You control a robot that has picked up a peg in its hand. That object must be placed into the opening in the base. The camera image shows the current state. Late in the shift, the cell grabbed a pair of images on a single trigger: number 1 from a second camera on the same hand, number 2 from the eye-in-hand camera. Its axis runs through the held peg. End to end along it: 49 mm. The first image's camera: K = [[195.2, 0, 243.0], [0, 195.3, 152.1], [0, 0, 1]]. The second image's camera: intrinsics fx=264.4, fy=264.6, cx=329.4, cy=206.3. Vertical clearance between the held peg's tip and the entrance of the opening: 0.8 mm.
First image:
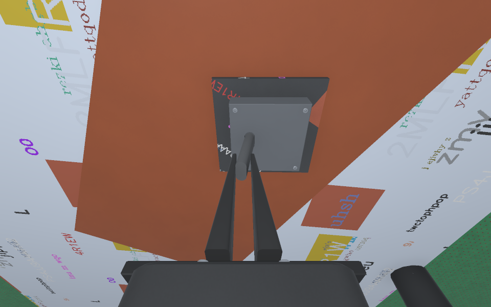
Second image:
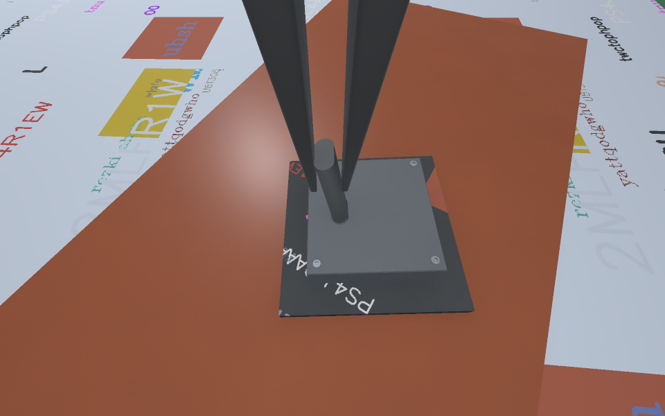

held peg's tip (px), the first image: (249, 141)
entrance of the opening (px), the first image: (249, 140)
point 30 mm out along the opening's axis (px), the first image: (249, 158)
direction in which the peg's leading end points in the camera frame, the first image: [0.16, -0.53, 0.83]
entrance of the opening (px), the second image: (339, 209)
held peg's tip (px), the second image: (339, 209)
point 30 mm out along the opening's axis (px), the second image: (339, 180)
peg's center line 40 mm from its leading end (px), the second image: (327, 166)
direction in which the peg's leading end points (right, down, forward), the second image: [0.17, 0.51, 0.84]
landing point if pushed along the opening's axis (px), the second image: (339, 210)
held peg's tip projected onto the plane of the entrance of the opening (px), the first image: (249, 140)
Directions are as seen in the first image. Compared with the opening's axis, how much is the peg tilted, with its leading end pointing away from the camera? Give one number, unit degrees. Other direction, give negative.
1.3
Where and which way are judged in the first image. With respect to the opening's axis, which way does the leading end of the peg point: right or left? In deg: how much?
right, 7.7 degrees
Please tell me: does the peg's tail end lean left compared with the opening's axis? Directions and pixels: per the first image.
yes
